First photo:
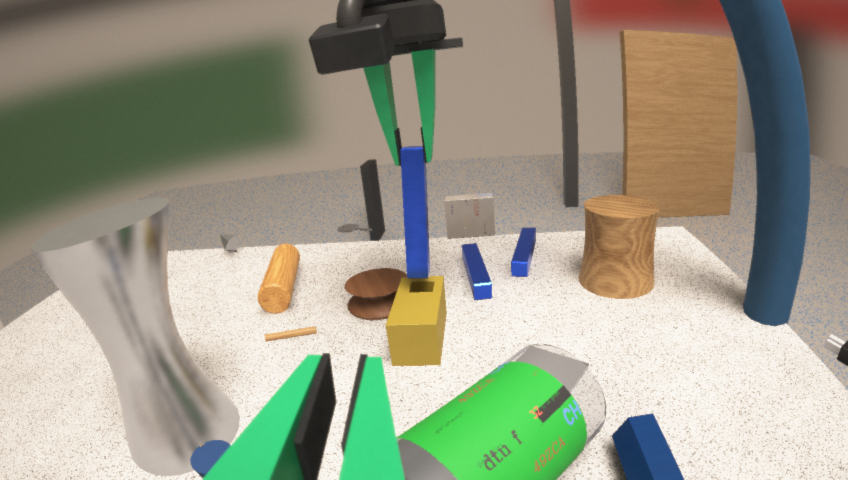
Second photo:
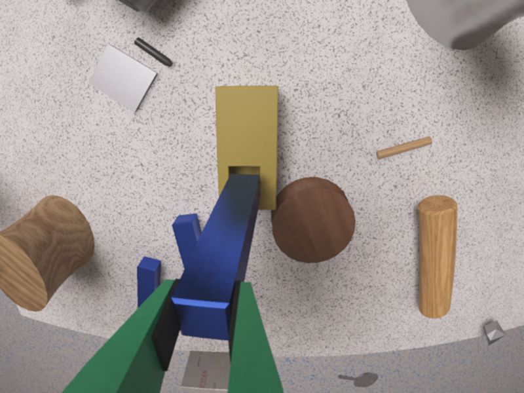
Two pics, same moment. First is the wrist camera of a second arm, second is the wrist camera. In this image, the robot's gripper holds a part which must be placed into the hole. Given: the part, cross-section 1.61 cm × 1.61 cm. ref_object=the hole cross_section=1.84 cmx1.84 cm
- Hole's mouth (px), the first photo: (421, 286)
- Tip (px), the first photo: (418, 275)
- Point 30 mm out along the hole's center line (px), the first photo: (417, 251)
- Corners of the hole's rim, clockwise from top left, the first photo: (411, 281), (434, 280), (432, 291), (408, 292)
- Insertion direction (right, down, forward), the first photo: [0.10, 0.93, 0.35]
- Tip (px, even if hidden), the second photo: (245, 187)
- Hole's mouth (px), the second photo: (244, 181)
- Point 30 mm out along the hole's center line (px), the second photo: (239, 200)
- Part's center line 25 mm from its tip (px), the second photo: (239, 207)
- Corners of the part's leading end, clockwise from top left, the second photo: (232, 175), (257, 175), (258, 198), (233, 198)
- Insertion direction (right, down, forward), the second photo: [0.03, -0.37, 0.93]
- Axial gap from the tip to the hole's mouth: 10 mm
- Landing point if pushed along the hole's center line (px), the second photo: (246, 181)
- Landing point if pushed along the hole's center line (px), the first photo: (420, 286)

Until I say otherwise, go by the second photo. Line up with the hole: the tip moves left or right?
Left

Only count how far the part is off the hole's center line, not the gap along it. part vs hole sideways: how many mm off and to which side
1 mm, right

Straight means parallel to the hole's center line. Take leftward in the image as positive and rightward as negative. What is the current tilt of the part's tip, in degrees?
-2.0°

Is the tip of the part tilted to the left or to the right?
The tip is tilted to the right.

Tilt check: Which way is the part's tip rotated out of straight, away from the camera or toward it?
The tip is rotated 4.4° toward the camera.

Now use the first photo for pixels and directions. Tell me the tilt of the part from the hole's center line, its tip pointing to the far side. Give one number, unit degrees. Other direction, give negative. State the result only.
-3.3

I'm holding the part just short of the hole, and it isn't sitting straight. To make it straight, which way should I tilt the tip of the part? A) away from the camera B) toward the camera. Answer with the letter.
A
